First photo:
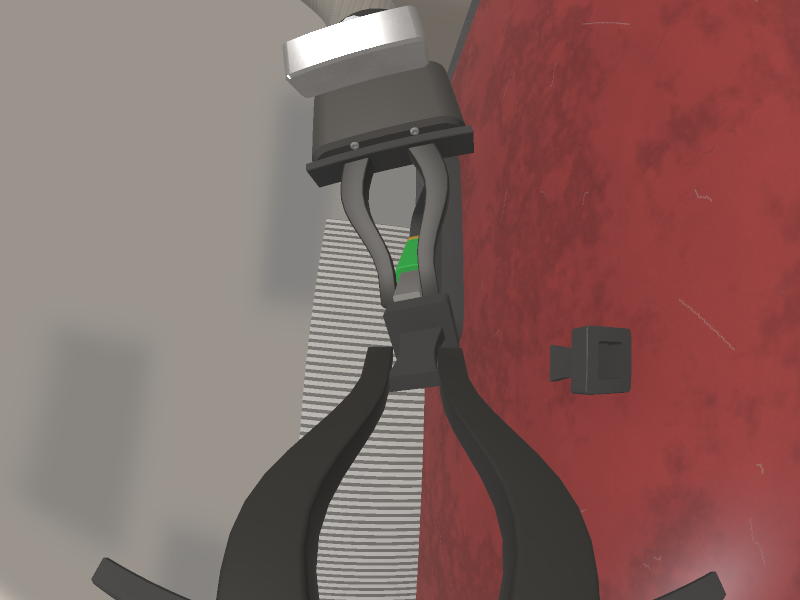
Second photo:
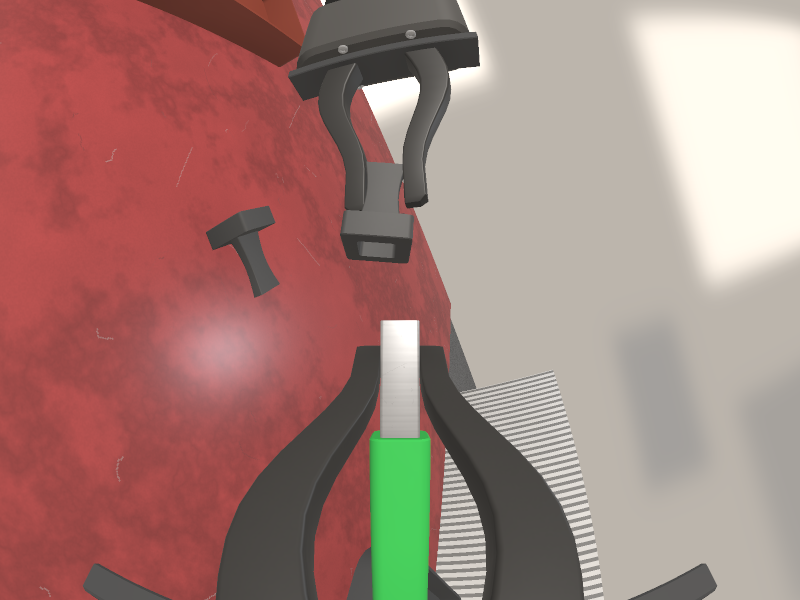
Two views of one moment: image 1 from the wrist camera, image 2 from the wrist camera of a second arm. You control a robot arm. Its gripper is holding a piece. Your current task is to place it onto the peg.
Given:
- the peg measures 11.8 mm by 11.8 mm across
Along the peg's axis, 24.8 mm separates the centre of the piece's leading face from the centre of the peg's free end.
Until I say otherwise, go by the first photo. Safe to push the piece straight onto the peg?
Not yet. Swing the piece's tail end 3 degrees right and 2 degrees towards the camera, pivoting on its leading end. Turn it 2 degrees clockwise, as seen from its tail end. Shift the piece 7.2 mm left and 3.2 mm away from the camera. Then slide it straight on.
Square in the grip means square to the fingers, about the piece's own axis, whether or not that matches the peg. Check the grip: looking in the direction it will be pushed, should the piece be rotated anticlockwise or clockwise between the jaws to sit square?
It should be rotated clockwise between the jaws.
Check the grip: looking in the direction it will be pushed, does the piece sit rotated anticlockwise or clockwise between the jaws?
It sits rotated anticlockwise between the jaws.
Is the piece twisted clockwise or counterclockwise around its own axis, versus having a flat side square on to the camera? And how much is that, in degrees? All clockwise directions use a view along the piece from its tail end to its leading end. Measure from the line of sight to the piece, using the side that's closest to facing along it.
counterclockwise, 24 degrees
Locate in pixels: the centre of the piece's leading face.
(424, 325)
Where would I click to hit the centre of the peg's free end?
(408, 305)
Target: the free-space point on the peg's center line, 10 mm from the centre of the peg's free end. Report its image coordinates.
(407, 314)
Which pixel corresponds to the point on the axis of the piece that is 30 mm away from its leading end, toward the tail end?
(414, 372)
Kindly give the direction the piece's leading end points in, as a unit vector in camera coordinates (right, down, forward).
[0.16, -0.39, 0.91]
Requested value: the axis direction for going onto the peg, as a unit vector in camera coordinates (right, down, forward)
[0.09, -0.36, 0.93]
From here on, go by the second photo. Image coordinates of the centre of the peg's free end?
(400, 323)
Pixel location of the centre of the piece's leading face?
(376, 250)
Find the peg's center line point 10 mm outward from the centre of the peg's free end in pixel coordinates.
(400, 293)
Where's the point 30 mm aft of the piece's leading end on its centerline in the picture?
(384, 177)
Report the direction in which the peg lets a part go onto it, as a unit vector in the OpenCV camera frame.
[0.00, 0.97, -0.22]
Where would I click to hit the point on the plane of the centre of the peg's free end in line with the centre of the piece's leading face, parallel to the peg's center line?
(375, 323)
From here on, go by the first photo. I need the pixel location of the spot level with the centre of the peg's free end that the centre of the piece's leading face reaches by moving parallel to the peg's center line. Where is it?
(425, 301)
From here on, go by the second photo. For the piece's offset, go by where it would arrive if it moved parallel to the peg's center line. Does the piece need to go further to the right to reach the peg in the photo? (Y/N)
Y
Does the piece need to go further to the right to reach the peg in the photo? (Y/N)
Y
